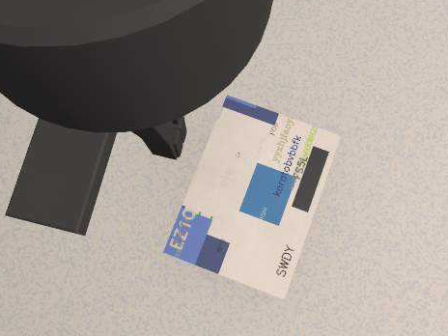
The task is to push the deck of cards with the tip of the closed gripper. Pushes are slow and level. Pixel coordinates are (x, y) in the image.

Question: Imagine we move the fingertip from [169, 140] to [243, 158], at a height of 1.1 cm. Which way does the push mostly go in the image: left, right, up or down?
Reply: right

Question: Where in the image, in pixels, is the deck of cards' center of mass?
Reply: [252, 196]

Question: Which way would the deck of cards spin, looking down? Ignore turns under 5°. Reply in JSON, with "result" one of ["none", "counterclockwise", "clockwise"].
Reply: {"result": "clockwise"}
